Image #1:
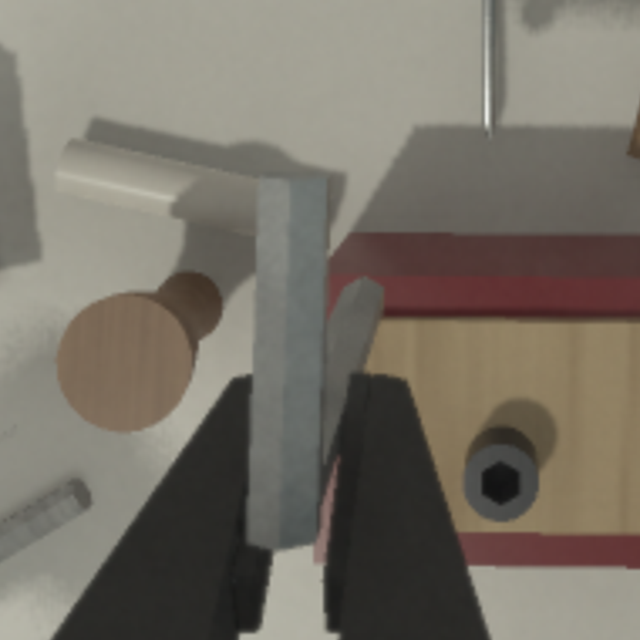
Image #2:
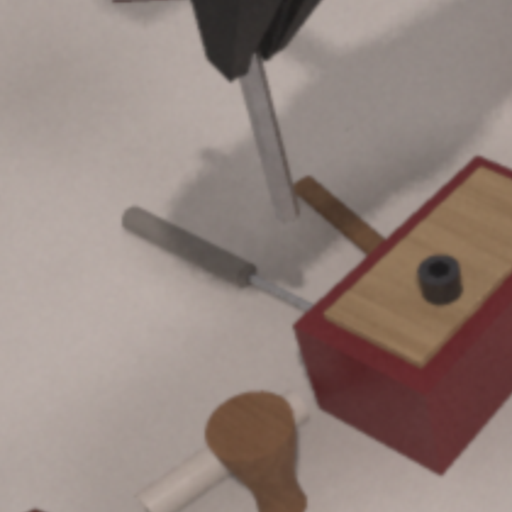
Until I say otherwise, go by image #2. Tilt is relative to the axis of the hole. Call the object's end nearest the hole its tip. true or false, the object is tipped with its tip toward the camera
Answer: true
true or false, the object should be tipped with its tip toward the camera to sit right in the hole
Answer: false
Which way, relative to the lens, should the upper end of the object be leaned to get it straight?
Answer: Toward the lens
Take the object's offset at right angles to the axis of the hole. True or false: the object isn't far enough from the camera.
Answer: False
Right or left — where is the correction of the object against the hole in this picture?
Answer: Right
